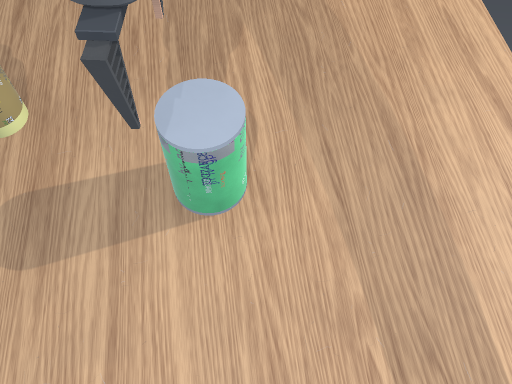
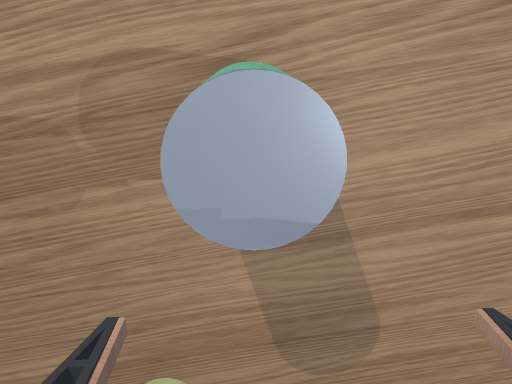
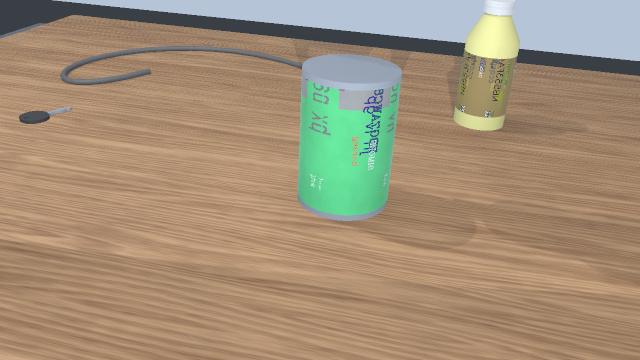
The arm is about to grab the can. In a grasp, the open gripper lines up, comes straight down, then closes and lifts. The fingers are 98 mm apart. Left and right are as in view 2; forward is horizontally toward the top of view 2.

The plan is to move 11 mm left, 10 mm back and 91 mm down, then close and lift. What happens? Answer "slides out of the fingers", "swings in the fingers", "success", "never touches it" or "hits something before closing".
slides out of the fingers

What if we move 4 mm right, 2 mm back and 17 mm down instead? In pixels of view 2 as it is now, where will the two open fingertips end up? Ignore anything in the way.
(153, 297) and (456, 290)

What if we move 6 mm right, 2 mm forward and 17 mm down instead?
(160, 285) and (465, 279)
